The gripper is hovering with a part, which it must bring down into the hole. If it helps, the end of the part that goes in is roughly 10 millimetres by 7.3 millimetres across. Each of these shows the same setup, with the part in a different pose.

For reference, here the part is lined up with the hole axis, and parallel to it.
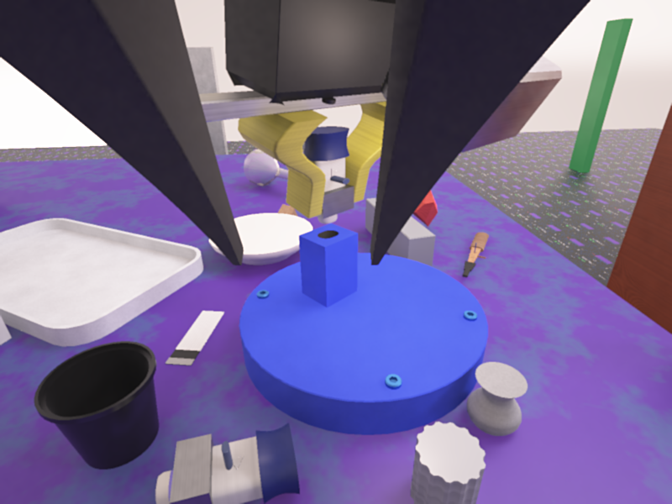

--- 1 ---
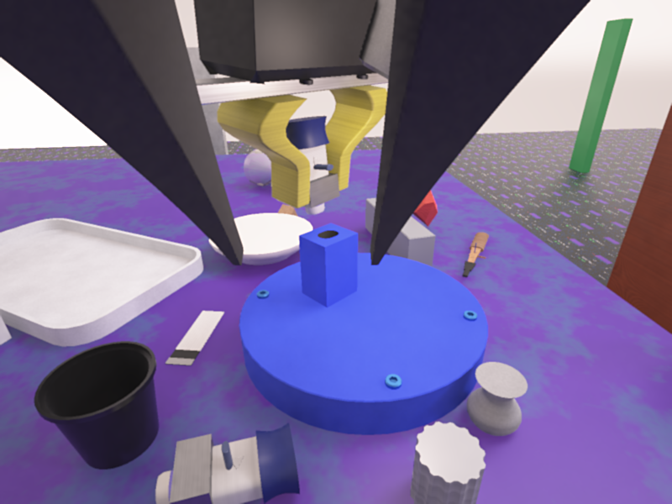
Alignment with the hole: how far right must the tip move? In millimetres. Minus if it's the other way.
5.8

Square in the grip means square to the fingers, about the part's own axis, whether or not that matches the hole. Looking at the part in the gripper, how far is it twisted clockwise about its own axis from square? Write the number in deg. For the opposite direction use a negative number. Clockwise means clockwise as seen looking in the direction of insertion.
0

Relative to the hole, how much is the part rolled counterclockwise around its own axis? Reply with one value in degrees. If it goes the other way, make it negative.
7
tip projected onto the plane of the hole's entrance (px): (316, 234)

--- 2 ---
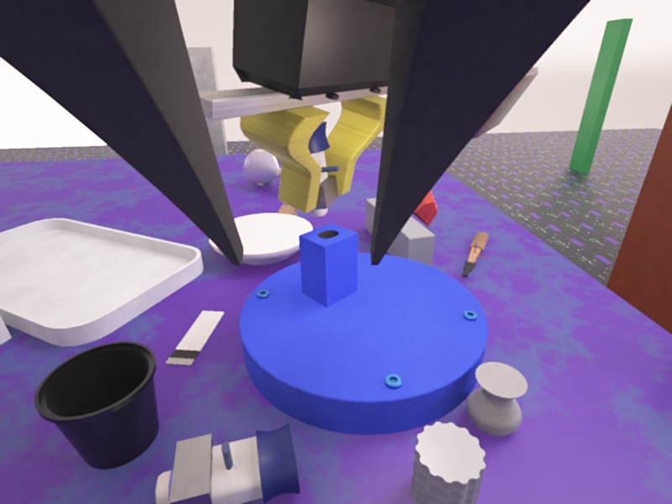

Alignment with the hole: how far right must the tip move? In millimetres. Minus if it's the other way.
3.8

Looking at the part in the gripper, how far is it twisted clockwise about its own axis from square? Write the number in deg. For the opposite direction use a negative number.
-16

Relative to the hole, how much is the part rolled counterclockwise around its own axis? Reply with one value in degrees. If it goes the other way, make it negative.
29
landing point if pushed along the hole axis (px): (320, 229)

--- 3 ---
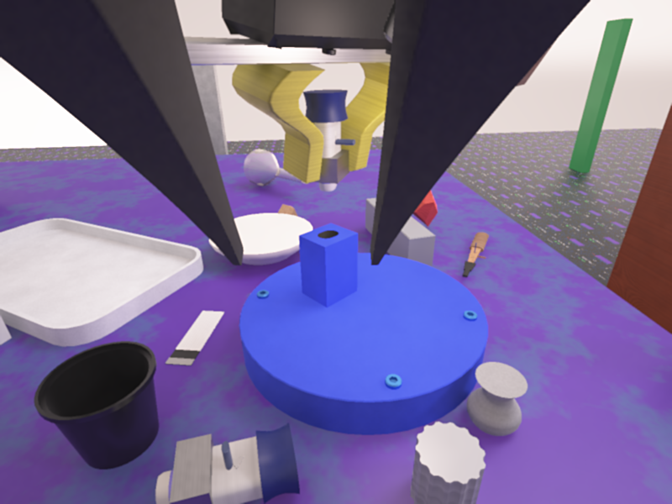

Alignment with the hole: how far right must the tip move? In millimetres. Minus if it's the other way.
-0.5

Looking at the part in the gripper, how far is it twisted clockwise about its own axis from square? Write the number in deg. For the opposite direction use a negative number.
-29

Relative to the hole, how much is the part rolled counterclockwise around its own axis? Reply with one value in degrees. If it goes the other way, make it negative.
29
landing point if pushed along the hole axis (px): (329, 232)

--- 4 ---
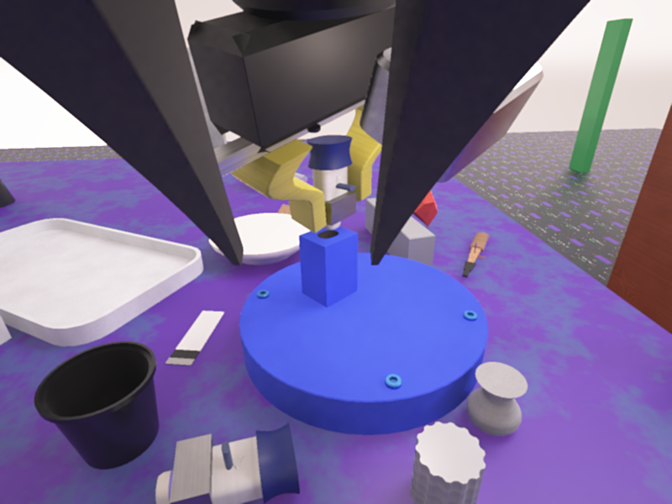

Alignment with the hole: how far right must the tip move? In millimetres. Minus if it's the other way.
-1.8

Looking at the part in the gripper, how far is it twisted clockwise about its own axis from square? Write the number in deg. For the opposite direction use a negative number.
-9

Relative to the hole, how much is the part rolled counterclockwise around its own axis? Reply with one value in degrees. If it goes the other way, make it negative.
10
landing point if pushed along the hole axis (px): (331, 231)

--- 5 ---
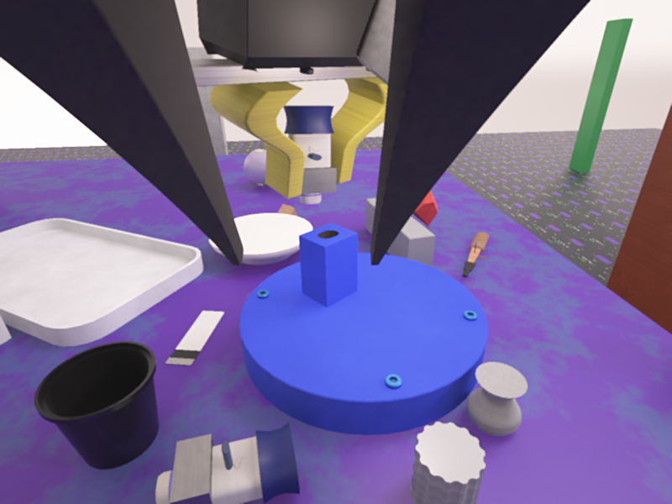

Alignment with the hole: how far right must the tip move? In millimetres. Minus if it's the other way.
7.7

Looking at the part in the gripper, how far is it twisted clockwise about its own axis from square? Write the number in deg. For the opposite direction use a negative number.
26

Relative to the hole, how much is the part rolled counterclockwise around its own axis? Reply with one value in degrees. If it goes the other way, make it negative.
-26
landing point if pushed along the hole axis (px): (312, 235)

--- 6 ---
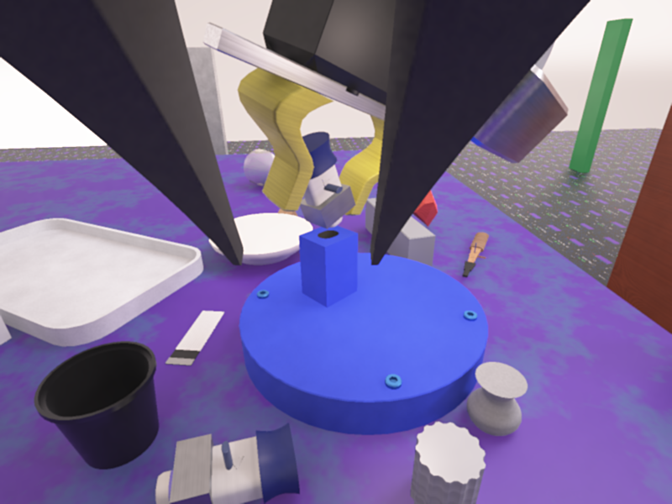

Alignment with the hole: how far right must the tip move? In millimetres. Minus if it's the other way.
-2.9

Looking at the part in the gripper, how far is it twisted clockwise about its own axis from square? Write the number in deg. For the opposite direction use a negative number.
6

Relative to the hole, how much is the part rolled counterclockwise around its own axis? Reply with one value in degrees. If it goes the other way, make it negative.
-1
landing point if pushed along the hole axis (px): (334, 231)

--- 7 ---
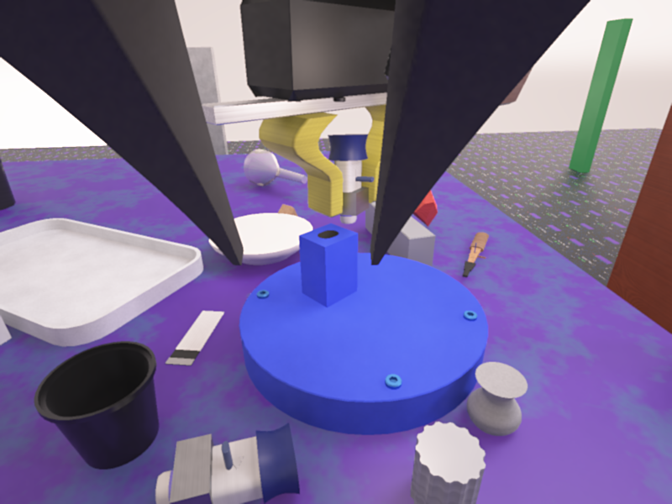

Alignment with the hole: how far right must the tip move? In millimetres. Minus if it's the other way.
-10.1

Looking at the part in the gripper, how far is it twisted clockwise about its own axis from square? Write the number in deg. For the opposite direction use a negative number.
-23

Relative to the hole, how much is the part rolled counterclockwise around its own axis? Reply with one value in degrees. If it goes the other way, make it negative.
23
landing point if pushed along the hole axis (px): (348, 227)
